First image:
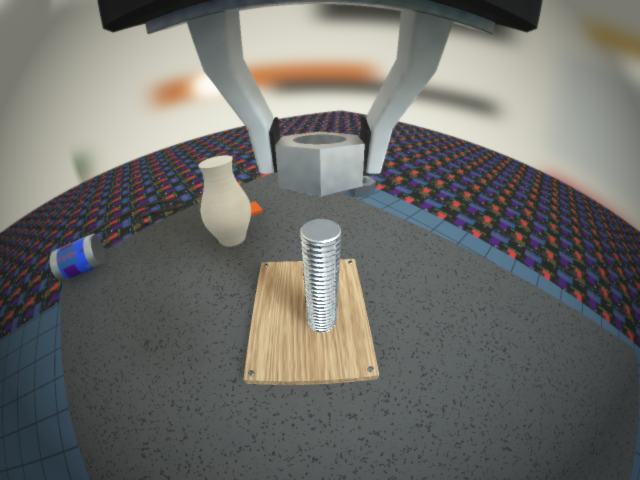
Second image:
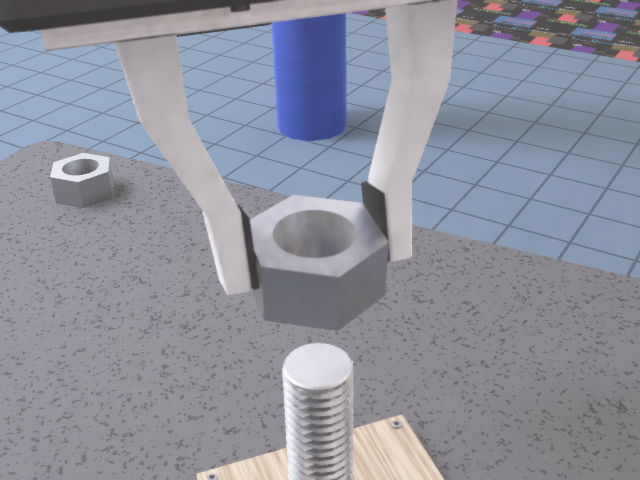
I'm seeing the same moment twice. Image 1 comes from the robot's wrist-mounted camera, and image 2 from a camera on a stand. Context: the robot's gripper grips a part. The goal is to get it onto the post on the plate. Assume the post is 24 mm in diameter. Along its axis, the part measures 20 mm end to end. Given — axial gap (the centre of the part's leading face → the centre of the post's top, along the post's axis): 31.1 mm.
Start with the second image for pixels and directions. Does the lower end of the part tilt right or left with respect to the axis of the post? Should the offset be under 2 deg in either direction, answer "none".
none
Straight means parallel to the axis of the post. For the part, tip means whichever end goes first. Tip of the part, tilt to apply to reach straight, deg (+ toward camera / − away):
3°
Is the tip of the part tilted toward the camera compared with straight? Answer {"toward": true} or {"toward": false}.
{"toward": false}
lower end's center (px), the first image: (320, 179)
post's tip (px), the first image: (320, 229)
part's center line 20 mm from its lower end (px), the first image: (319, 139)
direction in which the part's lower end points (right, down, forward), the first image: [0.02, 0.83, 0.56]
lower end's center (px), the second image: (314, 286)
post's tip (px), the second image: (317, 364)
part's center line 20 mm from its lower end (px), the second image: (314, 234)
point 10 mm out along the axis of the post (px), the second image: (317, 340)
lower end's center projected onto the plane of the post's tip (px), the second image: (316, 362)
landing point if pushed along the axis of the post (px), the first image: (320, 230)
